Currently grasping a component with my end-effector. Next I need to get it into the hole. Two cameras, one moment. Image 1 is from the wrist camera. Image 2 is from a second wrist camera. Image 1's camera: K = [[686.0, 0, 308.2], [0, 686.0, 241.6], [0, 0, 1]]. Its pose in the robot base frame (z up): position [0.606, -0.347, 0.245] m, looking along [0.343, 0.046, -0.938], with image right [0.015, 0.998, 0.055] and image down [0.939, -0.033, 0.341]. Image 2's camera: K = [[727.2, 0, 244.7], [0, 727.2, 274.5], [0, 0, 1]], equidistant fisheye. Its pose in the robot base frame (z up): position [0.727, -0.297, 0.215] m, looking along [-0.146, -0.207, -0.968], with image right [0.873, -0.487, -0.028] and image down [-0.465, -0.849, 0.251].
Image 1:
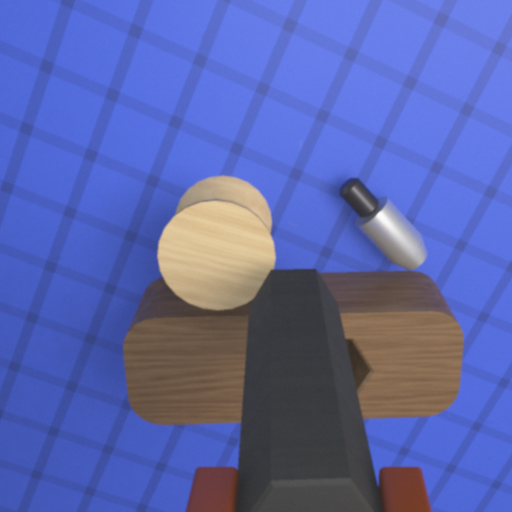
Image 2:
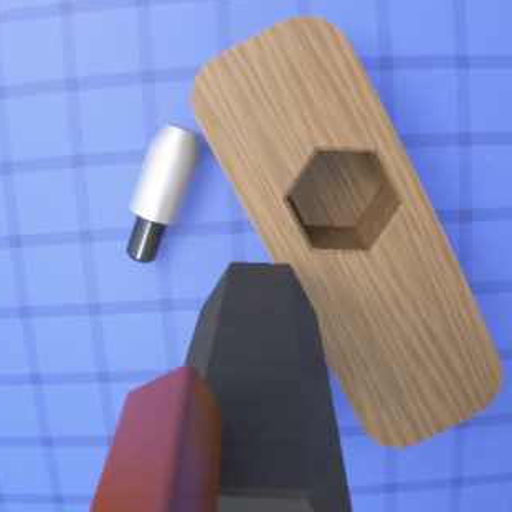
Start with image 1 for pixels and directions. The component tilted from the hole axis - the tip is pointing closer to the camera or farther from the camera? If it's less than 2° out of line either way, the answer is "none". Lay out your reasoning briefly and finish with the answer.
If it were straight, the component would be seen about 25° from end-on
It's seen about 25° from end-on
Its back end leans 25 - 25 = 0°
Final answer: none

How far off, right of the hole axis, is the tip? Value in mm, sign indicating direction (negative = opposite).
-9.1

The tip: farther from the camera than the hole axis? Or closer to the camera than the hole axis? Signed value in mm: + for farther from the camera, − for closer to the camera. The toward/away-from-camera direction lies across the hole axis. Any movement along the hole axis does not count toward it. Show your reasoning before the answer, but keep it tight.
Tip at (293, 303), hole at (329, 373)
Gap along the axis ≈ 8.2 mm
Pushed straight in, it lands at (292, 293)
Its miss has a component of 84.0 px closer to the camera
Scale that way ≈ 2.61 px/mm
Offset = 84.0 / 2.61 = 32.2 mm
Final answer: -32.2

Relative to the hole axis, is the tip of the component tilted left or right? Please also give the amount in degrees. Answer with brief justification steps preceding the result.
Tip at (293, 303)
50 mm back along its center line: (299, 385)
If it were straight, that would be at (300, 387)
The difference has a component of 0.4 px left
At about 3.95 px/mm, that's 0.4 / 3.95 = 0.1 mm
Its back end leans asin(0.1 / 50) = 0° that way
Final answer: 0°
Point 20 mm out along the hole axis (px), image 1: (335, 405)
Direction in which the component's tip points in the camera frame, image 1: [-0.05, -0.33, 0.94]
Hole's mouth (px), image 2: (344, 201)
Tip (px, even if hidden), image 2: (258, 310)
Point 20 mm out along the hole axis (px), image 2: (354, 215)
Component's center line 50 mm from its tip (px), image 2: (253, 395)
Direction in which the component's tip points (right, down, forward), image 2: [0.03, -0.26, 0.97]
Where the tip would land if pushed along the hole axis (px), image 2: (258, 301)
